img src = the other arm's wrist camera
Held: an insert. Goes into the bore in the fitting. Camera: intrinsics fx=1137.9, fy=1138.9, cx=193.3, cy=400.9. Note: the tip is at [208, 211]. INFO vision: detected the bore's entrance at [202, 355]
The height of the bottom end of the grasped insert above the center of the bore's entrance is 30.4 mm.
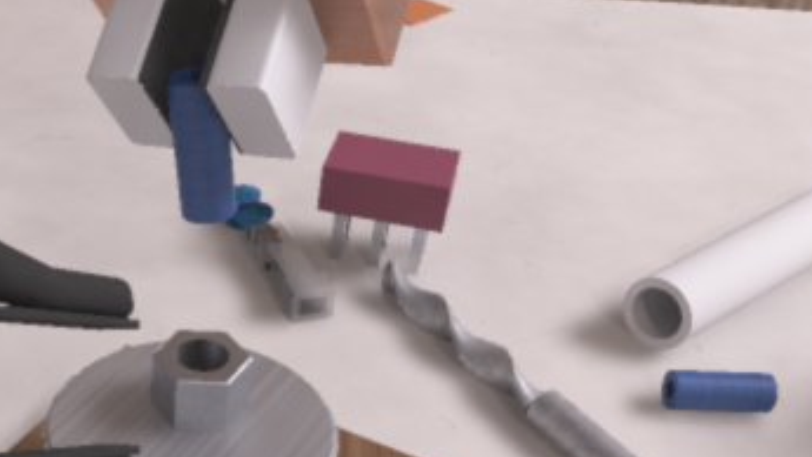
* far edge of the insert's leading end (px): [209, 199]
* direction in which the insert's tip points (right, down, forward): [0.10, 0.81, 0.58]
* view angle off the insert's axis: 64°
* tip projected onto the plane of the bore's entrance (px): [201, 343]
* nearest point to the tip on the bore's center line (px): [210, 222]
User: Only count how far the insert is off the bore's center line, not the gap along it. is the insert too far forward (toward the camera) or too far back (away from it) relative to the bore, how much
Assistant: too far back, 4 mm
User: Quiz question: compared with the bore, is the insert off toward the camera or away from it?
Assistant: Away from it
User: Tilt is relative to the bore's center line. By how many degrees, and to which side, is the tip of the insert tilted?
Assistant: 8° to the right
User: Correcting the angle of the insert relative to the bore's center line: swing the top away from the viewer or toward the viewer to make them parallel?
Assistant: toward
